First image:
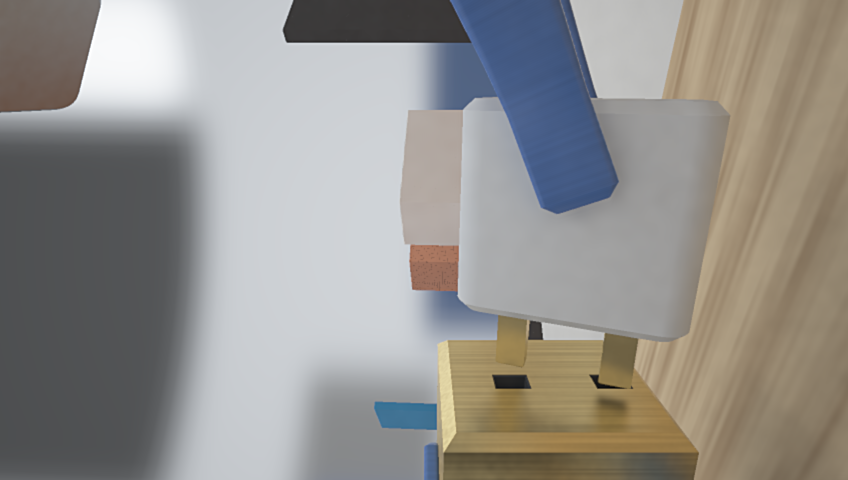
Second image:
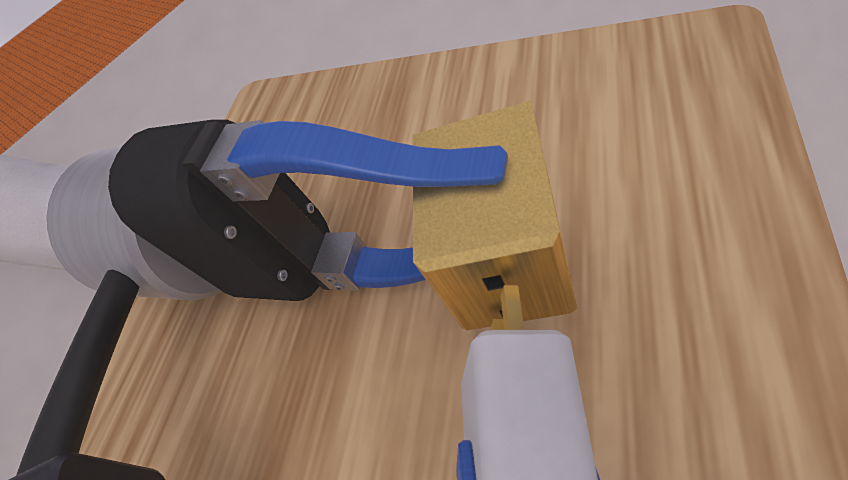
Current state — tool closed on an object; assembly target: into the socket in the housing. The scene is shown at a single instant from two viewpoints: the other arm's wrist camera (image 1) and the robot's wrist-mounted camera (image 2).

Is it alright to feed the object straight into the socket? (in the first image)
No. Turn the object 21° counterclockwise, as seen from its tail end. Then push it straight in.
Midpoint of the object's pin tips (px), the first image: (560, 371)
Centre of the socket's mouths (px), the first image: (561, 381)
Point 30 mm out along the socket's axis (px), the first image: (573, 253)
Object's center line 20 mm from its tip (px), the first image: (569, 287)
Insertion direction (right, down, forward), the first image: [0.00, 0.96, 0.29]
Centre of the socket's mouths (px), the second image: (502, 299)
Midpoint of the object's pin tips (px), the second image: (503, 306)
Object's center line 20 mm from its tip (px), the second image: (510, 370)
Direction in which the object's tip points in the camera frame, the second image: [-0.01, -0.83, 0.56]
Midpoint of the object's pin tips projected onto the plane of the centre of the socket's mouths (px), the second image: (502, 299)
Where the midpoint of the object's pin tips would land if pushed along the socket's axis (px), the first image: (559, 381)
